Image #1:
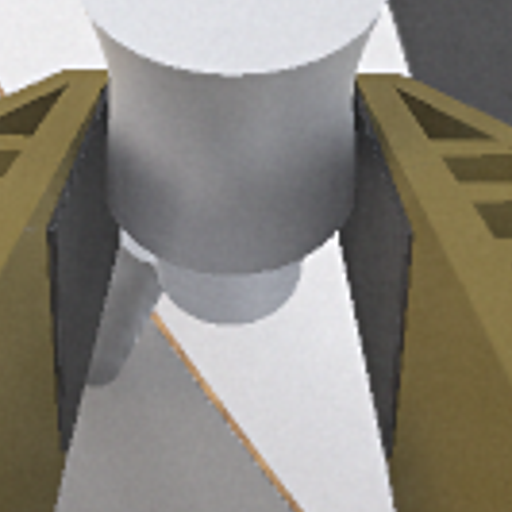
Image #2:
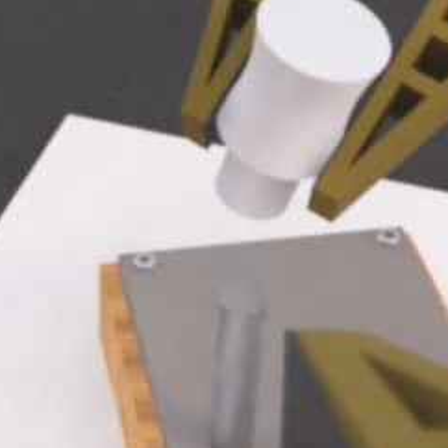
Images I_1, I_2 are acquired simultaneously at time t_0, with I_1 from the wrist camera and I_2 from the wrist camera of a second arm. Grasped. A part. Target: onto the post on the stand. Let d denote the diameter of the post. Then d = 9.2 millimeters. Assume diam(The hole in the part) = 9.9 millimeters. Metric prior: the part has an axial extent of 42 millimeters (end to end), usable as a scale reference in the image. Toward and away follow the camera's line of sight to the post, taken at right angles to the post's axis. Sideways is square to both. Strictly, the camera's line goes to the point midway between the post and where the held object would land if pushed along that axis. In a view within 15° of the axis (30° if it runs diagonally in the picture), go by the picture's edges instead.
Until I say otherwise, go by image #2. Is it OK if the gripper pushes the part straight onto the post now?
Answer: No. Swing the part's back end 13.7° left and 9.0° farther from the camera, pivoting on its lower end. Shift the part 13.1 mm closer to the camera. Then guide it straight on.
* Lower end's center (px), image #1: (229, 263)
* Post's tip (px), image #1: (153, 229)
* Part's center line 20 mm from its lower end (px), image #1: (231, 143)
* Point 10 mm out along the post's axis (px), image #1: (173, 187)
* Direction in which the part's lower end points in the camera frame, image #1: [0.01, 0.73, 0.69]
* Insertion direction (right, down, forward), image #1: [-0.27, 0.66, 0.71]
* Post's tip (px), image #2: (243, 298)
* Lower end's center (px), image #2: (251, 191)
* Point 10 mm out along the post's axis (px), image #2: (247, 258)
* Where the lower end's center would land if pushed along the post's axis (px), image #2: (246, 254)
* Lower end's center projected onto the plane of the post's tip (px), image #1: (190, 326)
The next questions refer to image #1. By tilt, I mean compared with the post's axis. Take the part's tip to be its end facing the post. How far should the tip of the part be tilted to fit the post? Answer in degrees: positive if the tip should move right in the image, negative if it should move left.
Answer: -16.0°
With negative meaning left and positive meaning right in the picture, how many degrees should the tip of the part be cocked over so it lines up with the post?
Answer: -16.0°
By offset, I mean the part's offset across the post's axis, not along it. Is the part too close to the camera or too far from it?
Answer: Too close
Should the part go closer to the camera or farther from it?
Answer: Farther
